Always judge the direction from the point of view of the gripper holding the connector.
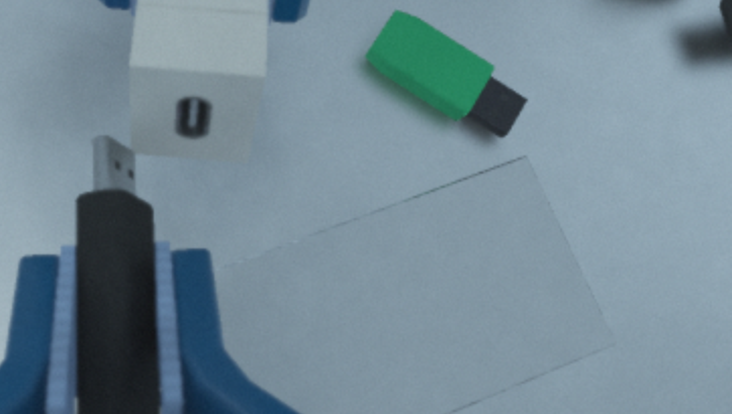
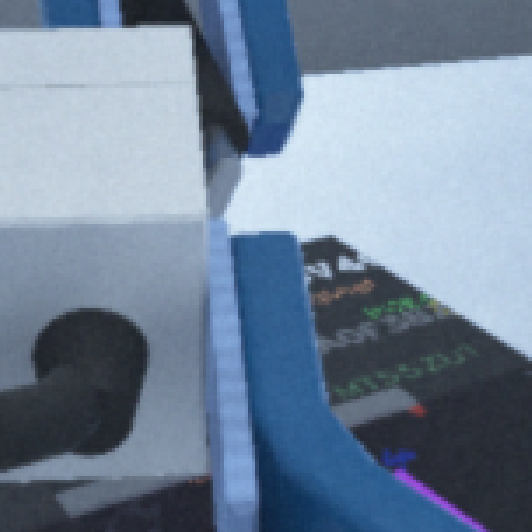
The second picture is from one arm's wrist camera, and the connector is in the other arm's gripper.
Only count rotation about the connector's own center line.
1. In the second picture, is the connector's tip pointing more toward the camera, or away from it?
toward

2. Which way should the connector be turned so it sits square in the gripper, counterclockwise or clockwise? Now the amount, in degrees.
clockwise, 25°
